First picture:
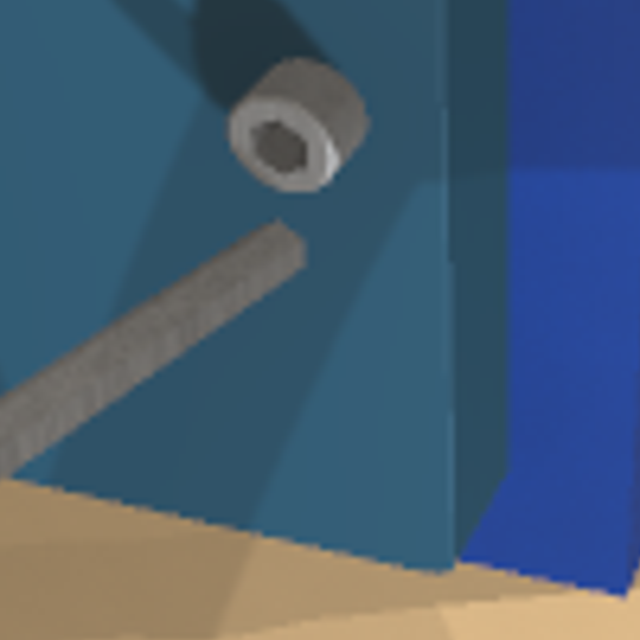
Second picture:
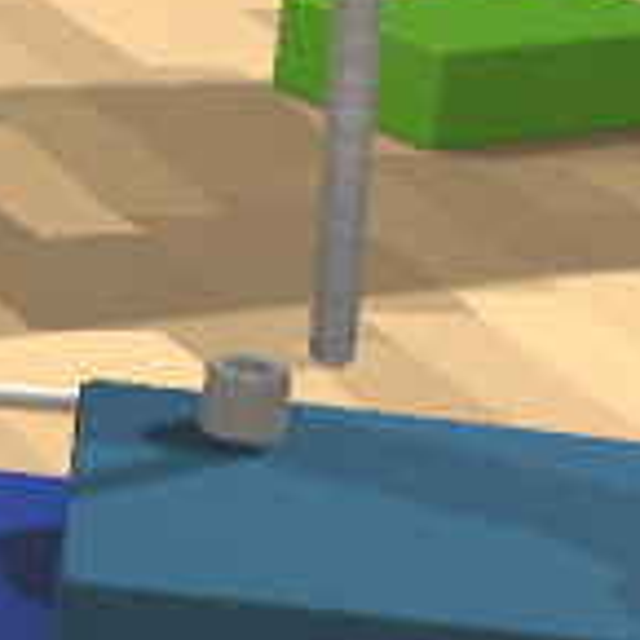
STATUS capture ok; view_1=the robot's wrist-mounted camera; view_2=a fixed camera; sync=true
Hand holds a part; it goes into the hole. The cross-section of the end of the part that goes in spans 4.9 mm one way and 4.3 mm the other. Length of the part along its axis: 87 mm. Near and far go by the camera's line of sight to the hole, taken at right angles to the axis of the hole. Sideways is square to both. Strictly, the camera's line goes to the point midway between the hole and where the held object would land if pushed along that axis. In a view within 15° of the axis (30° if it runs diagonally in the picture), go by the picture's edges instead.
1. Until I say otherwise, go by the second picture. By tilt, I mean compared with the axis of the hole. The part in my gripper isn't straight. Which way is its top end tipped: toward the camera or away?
Toward the camera.
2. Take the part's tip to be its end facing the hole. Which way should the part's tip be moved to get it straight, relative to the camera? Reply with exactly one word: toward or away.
toward
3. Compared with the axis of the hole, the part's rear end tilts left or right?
left
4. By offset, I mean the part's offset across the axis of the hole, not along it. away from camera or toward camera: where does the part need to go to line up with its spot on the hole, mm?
toward camera, 1.0 mm
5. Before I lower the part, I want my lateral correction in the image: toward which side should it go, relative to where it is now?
The left.
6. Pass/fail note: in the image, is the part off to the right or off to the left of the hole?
Off to the right
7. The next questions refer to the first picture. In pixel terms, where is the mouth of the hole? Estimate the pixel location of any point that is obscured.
(279, 147)
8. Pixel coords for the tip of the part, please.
(284, 244)
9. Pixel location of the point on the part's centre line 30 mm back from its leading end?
(31, 417)
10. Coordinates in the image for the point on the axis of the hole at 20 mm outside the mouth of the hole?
(162, 276)
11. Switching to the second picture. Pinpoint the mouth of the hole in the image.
(249, 366)
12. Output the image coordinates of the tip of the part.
(331, 359)
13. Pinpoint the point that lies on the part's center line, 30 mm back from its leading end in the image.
(350, 101)
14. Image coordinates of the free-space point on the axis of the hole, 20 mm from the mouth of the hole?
(273, 184)
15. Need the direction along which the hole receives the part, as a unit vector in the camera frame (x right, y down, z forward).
[-0.13, 0.94, 0.31]
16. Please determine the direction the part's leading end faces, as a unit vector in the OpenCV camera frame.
[-0.08, 0.87, 0.48]
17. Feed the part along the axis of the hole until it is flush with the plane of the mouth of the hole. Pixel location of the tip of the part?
(329, 374)
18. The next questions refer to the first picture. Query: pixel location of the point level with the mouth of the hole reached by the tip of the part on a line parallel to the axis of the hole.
(292, 234)
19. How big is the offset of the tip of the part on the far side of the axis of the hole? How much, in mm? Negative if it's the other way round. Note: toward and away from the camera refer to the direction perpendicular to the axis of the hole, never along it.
6.7
